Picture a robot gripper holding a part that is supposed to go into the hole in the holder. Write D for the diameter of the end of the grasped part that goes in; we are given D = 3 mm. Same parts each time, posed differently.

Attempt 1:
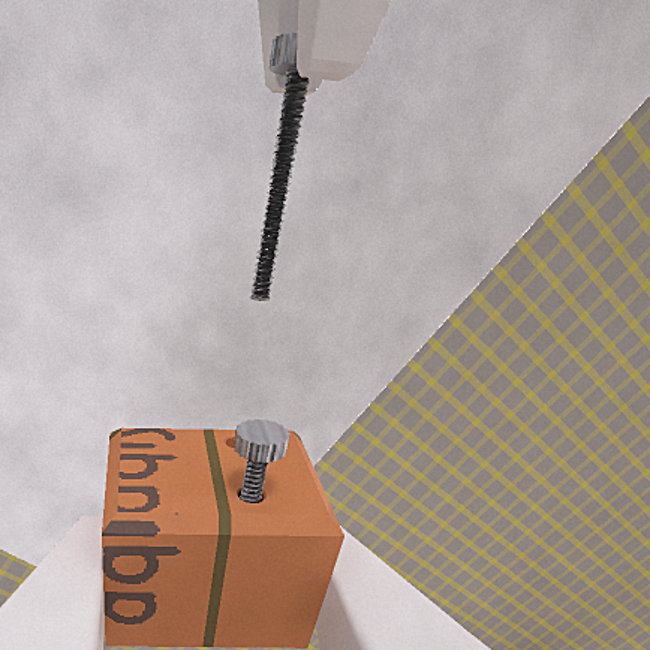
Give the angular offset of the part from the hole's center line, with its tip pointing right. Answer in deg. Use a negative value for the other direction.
-1
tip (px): (259, 299)
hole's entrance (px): (237, 442)

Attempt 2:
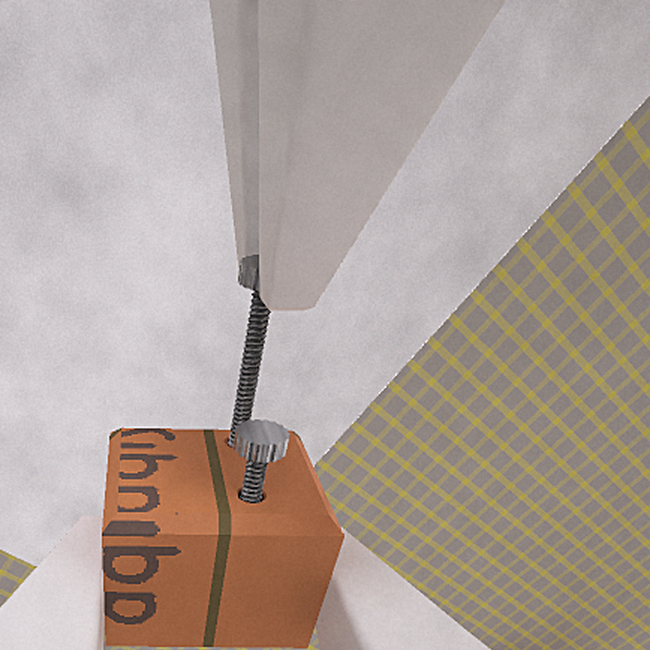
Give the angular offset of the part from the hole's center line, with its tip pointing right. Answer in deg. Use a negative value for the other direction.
-1
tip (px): (237, 444)
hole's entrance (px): (237, 442)

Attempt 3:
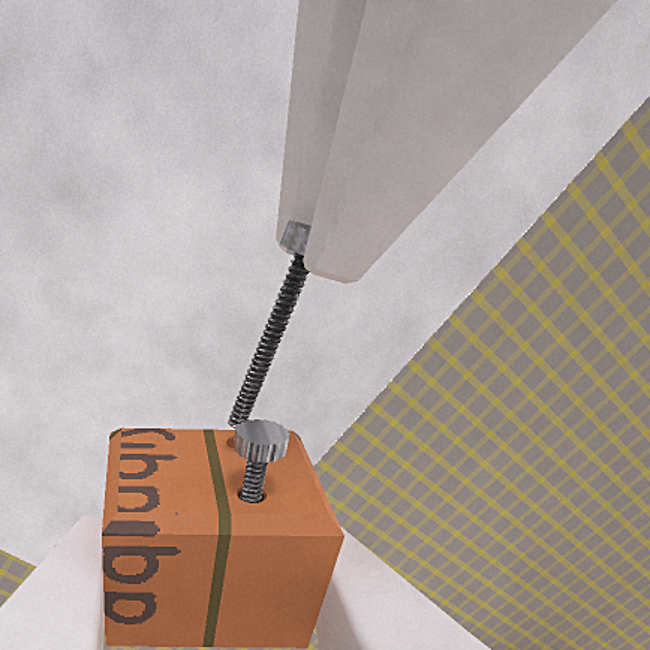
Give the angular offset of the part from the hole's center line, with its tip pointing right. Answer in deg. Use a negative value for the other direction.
-13
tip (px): (235, 425)
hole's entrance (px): (237, 442)

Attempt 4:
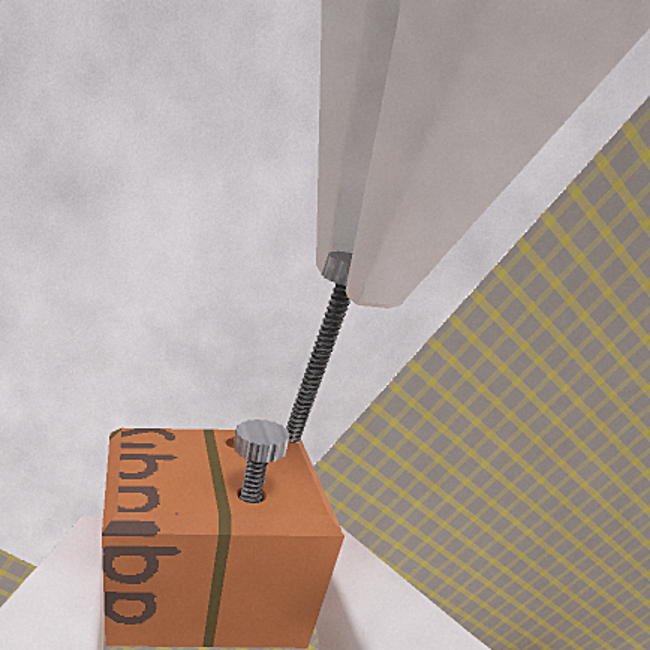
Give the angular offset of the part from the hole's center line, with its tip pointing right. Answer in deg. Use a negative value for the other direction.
-6
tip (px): (291, 439)
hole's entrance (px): (237, 442)

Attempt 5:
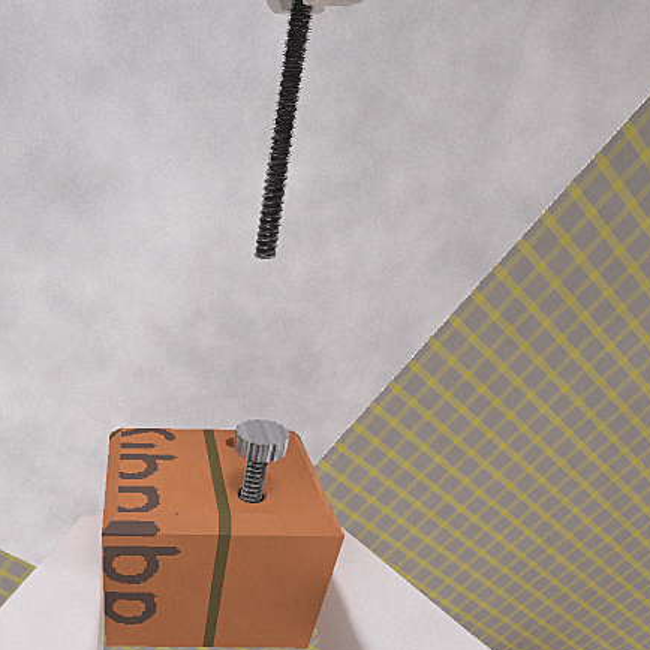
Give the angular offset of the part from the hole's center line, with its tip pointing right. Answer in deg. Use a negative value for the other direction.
0
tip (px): (264, 256)
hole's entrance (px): (237, 442)

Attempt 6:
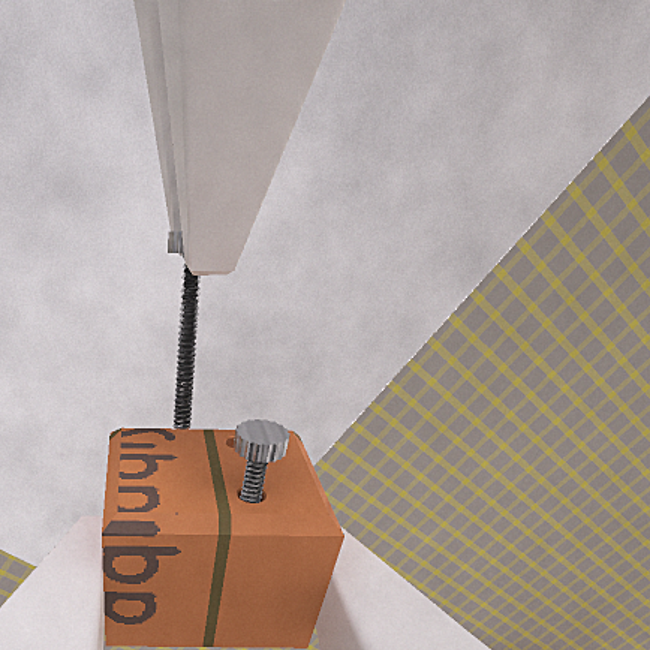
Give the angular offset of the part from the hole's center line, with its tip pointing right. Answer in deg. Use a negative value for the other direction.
1
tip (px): (181, 427)
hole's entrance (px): (237, 442)

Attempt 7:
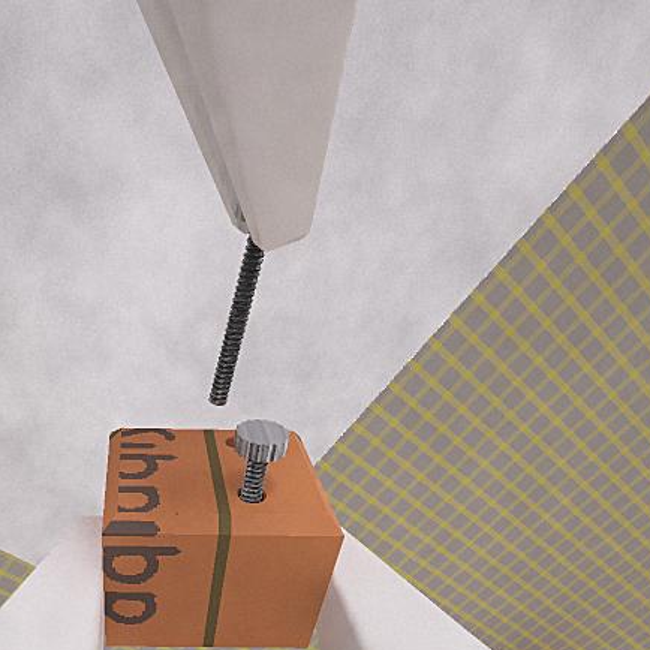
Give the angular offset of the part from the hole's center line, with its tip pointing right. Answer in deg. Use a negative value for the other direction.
-7
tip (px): (217, 402)
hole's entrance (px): (237, 442)
